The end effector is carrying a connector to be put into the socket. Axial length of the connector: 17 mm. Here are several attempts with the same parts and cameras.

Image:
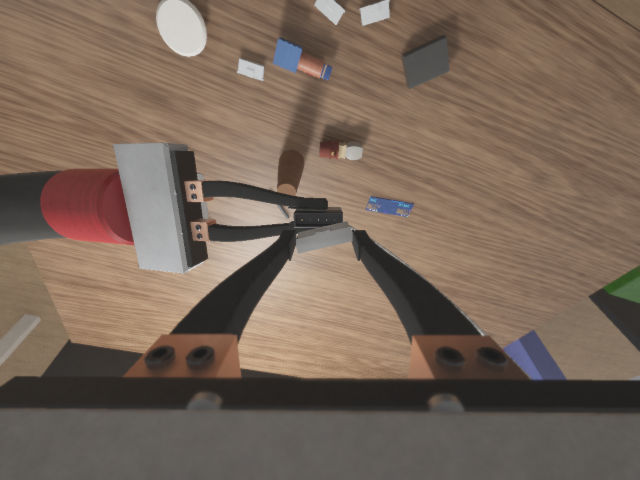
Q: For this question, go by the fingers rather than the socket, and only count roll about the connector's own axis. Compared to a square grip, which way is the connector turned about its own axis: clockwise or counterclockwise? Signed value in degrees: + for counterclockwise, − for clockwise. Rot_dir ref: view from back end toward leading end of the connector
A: 13.4

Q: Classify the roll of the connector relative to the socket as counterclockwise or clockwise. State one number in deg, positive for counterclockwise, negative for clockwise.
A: 13.4

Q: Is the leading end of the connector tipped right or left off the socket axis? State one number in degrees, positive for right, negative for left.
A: 0.0

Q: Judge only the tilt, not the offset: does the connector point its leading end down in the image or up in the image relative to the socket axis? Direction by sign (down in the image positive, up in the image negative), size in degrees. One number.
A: 0.0
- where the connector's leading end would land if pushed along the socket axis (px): (324, 224)

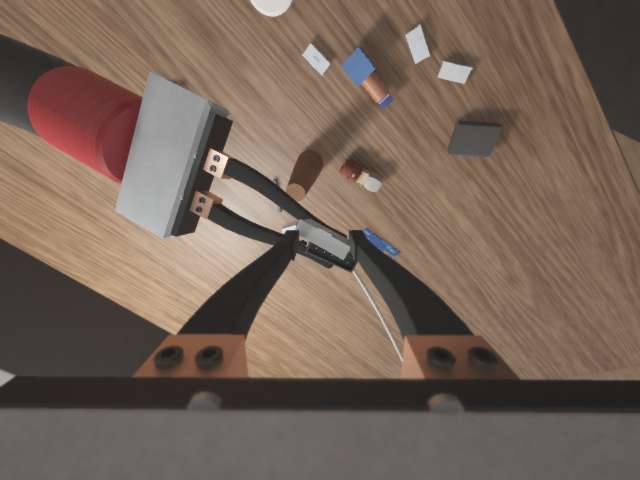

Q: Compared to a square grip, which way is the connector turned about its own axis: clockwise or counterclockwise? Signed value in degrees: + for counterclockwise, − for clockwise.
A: -26.6

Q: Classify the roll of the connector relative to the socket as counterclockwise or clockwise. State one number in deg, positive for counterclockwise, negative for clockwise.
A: 0.2

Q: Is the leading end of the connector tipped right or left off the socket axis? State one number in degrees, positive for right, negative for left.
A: 14.0

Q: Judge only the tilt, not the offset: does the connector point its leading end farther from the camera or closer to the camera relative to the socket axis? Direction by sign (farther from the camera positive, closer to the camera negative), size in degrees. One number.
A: 9.3
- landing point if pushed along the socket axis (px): (328, 233)
